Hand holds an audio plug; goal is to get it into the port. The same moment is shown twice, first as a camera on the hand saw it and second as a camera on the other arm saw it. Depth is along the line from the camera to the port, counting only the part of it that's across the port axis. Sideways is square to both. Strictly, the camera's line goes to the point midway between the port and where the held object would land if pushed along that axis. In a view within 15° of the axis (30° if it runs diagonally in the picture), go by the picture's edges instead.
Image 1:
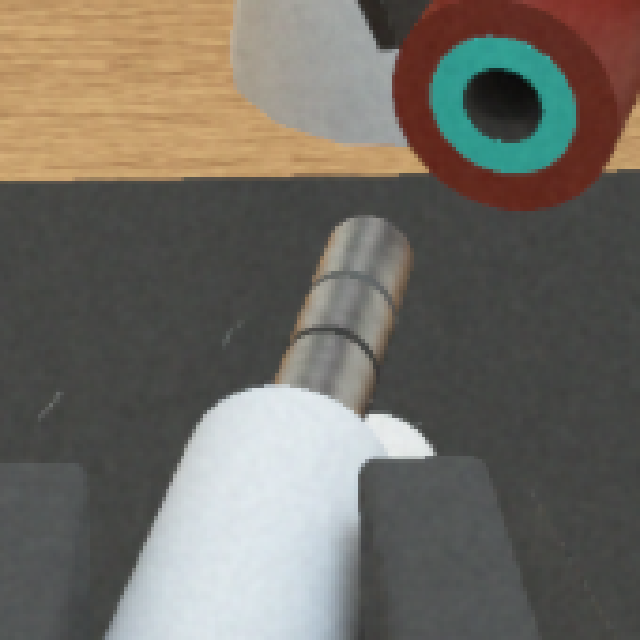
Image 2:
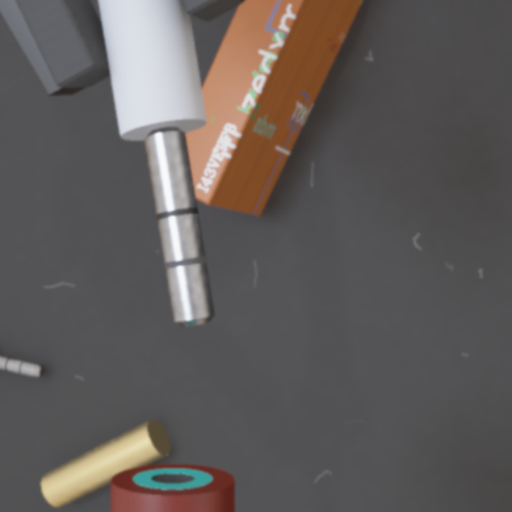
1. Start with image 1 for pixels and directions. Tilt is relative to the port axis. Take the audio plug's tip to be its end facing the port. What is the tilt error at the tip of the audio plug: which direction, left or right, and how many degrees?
Left, 6°
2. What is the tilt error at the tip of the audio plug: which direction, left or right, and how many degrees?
Left, 6°
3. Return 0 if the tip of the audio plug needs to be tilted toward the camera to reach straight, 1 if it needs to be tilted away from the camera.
0
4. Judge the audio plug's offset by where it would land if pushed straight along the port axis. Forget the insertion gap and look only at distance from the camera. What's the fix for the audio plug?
Move it toward the camera.
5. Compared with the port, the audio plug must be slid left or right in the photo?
Right
